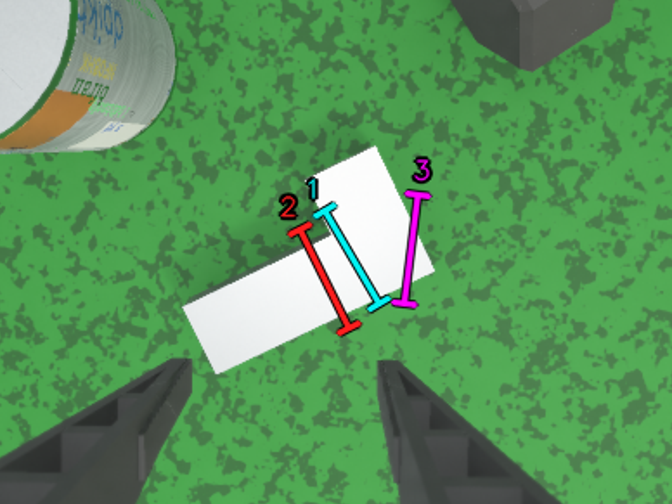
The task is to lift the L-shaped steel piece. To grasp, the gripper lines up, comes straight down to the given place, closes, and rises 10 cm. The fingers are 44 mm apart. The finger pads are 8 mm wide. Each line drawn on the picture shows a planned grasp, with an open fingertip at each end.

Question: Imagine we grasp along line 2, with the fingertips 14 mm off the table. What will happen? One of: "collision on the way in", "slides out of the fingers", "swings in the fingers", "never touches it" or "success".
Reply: success
